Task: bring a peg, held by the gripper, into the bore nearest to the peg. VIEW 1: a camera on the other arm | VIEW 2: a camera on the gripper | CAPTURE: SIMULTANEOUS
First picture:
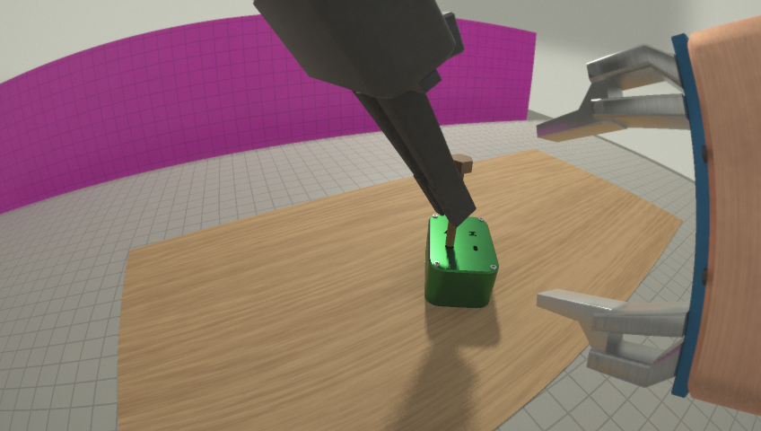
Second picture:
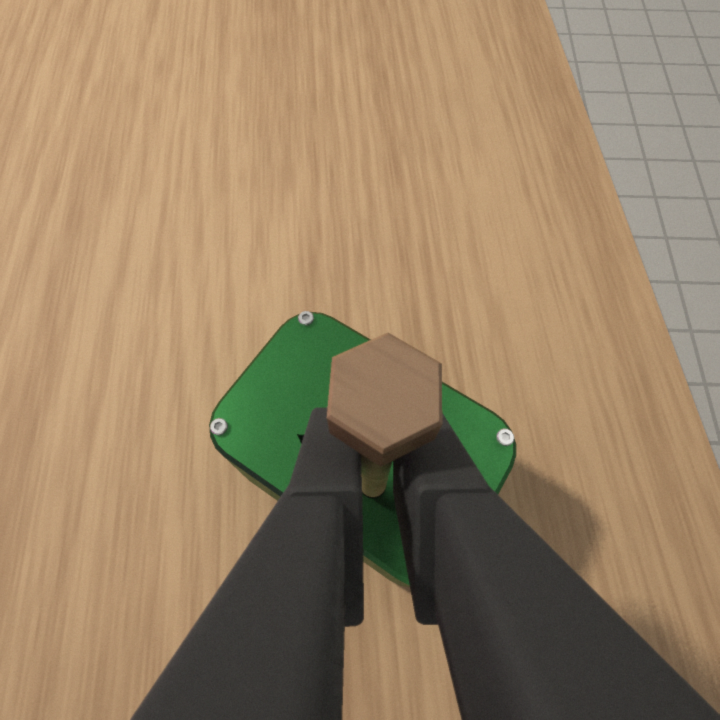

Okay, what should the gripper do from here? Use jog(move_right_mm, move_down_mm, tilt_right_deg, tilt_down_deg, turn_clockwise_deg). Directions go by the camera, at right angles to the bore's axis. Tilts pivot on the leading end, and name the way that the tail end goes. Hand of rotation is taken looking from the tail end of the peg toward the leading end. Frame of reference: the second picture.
jog(0.1, -0.1, 0, 0, 0)
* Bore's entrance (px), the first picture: [449, 246]
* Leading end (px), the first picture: [449, 243]
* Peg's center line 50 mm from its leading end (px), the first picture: [458, 181]
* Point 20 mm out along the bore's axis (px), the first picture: [452, 223]
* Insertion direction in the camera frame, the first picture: [-0.01, 0.87, 0.50]
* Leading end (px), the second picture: [372, 483]
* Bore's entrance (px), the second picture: [373, 484]
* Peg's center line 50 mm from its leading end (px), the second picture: [380, 425]
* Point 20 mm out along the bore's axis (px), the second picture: [375, 468]
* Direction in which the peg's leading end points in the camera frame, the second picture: [0.00, 0.41, 0.91]
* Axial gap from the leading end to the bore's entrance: 2.5 mm
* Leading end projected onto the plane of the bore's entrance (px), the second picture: [372, 485]
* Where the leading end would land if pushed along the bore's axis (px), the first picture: [449, 246]
